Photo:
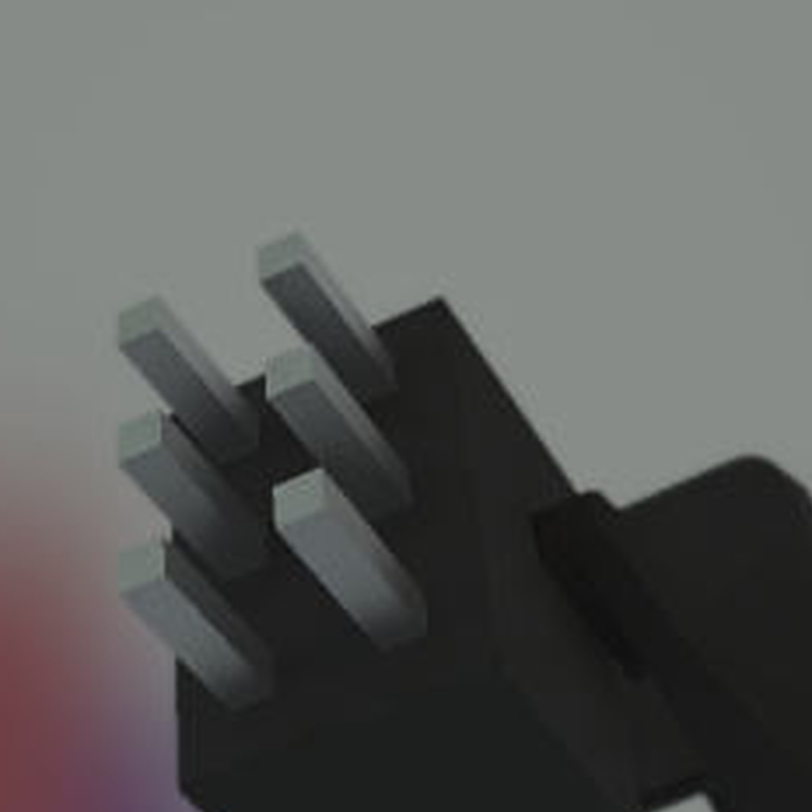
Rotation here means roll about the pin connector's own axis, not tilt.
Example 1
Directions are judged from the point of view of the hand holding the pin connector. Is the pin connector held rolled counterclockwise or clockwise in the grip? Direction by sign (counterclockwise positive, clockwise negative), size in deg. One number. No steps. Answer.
4
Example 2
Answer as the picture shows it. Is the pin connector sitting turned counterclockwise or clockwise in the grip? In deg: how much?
clockwise, 4 deg
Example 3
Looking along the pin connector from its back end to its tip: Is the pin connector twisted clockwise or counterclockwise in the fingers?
counterclockwise
